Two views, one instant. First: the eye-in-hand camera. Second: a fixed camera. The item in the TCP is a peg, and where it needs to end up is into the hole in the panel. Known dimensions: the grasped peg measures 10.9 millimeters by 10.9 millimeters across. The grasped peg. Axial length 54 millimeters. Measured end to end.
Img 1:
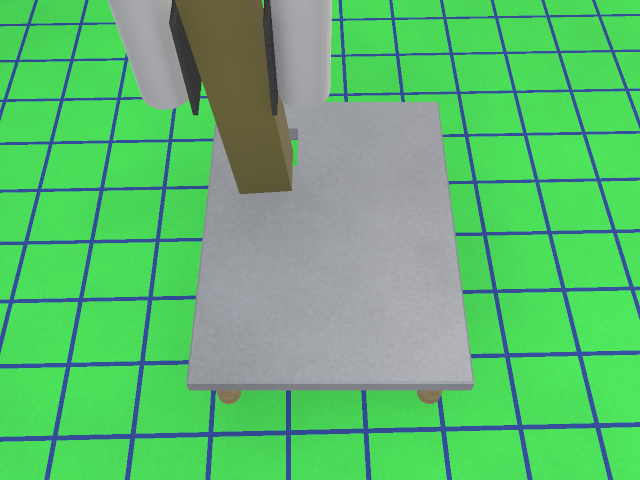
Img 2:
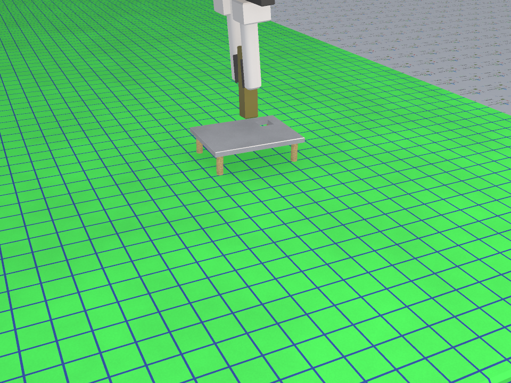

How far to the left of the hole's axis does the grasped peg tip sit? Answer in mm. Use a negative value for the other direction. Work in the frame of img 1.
1.8

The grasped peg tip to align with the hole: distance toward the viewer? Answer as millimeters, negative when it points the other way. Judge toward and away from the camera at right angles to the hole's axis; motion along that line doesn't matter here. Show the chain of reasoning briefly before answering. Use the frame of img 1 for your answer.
Img 1: tip at (267, 173), hole at (273, 146)
Img 2: tip at (248, 116), hole at (264, 122)
Let g be the gap along the axis, d the offset away from img 1's camera, and s the offset to the right in img 1
s ≈ -1.8 mm
In img 1 it looks -5.6 mm out along the axis: 0.65 g + 0.76 d + 0.01 s = -5.6
In img 2 it looks 4.5 mm out along the axis: 0.94 g + 0.19 d - 0.3 s = 4.5
Solving: g = 6.9 mm, d = -13.2 mm
Answer: -13.2

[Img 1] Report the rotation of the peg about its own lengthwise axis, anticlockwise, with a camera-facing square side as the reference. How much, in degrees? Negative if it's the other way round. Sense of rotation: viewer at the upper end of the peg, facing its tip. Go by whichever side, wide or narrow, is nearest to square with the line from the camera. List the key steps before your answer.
Across its tip, its midline runs from (245, 175) to (289, 172)
Square to the camera, that would run from (245, 179) to (289, 168)
So it's rolled about 14° clockwise
Answer: -14

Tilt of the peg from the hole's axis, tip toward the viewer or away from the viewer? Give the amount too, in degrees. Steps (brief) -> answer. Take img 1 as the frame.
Tip at (267, 173)
30 mm back along its center line: (238, 67)
If it were straight, that would be at (256, 67)
The difference has a component of 2.0 px away from the viewer
At about 3.98 px/mm, that's 2.0 / 3.98 = 0.5 mm
Its upper end leans asin(0.5 / 30) = 1° that way, so its tip points toward the viewer
Answer: 1 deg toward

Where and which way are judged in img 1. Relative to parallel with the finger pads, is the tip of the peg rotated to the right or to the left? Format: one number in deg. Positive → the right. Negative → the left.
6

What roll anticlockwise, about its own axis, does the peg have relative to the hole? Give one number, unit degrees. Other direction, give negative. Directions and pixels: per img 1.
0

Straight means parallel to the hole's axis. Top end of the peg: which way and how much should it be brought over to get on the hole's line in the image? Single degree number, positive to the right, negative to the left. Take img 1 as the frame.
6°

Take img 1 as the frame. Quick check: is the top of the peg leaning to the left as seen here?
Yes.

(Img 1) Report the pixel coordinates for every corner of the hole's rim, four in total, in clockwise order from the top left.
(249, 128), (298, 128), (297, 166), (246, 166)

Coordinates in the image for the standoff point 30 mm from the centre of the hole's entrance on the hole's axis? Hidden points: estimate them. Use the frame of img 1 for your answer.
(264, 45)

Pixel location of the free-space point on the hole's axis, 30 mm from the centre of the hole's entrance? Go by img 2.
(265, 86)

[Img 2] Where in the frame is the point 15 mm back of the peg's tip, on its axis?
(248, 97)

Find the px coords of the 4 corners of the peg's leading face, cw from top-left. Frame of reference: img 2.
(240, 116), (251, 114), (256, 117), (245, 118)

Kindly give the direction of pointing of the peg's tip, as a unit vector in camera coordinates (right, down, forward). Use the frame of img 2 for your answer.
[0.03, 0.93, 0.37]

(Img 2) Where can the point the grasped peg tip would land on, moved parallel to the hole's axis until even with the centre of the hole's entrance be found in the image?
(248, 125)

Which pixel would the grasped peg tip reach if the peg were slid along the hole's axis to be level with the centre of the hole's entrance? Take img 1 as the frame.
(269, 193)
